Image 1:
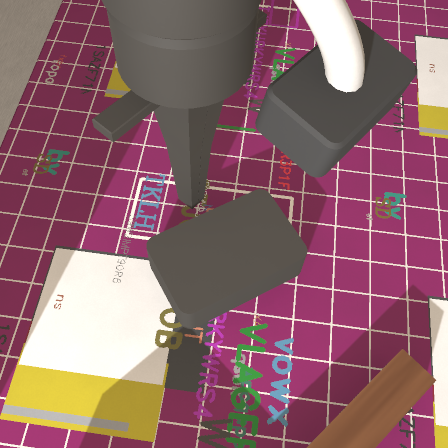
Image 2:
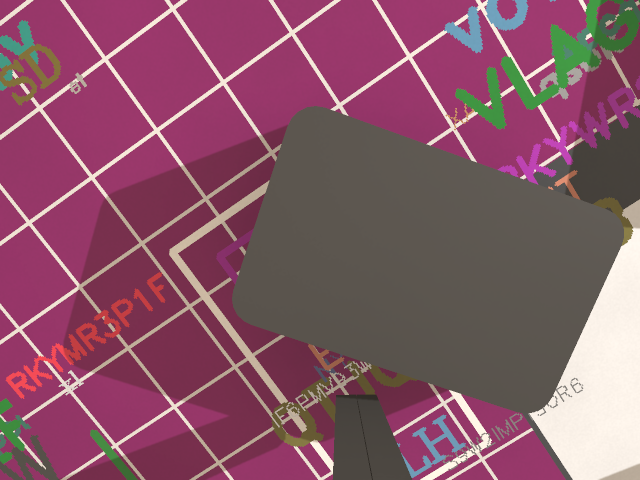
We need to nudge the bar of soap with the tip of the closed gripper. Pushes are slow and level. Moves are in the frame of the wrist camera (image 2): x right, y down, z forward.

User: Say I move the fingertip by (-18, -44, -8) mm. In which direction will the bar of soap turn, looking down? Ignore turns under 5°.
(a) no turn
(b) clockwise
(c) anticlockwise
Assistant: b

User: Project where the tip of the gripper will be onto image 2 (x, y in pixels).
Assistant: (287, 248)

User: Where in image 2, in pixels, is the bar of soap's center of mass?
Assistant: (415, 257)
